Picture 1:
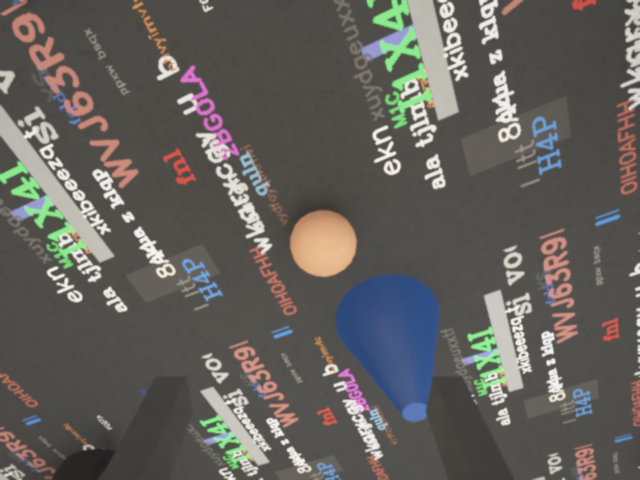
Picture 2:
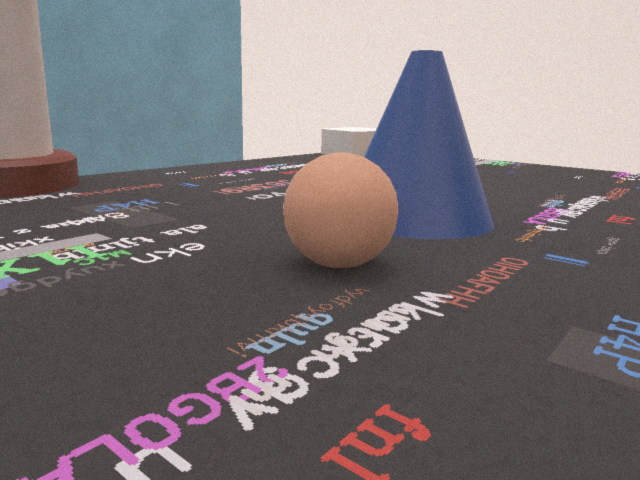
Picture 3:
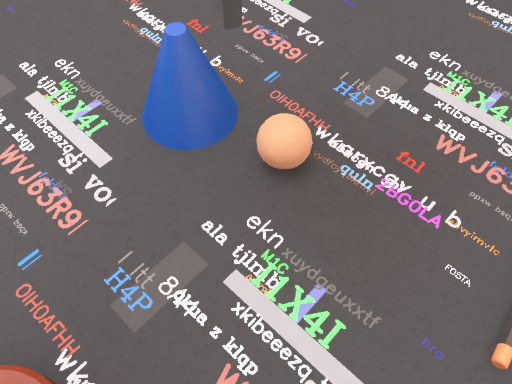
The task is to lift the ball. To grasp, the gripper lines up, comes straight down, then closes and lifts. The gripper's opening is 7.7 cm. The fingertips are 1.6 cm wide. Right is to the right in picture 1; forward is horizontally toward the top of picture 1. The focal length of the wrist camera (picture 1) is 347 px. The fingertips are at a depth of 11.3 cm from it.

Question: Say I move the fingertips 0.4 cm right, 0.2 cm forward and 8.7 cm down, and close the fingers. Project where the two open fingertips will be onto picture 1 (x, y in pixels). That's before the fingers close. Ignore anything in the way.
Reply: [248, 260] and [388, 261]

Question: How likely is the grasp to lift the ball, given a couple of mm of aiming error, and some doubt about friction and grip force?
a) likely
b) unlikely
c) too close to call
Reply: b

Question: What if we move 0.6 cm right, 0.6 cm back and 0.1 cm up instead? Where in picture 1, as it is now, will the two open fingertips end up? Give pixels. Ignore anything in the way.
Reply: [209, 409] and [443, 409]

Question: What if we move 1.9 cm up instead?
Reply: [167, 450] and [449, 449]

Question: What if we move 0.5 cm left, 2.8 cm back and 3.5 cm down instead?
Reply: [214, 374] and [385, 374]

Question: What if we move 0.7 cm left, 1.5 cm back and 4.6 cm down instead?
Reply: [213, 334] and [379, 334]

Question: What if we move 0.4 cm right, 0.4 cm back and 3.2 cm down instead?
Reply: [228, 335] and [413, 336]

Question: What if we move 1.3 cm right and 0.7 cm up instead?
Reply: [226, 410] and [476, 410]

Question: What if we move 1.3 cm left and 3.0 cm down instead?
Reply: [182, 331] and [374, 332]
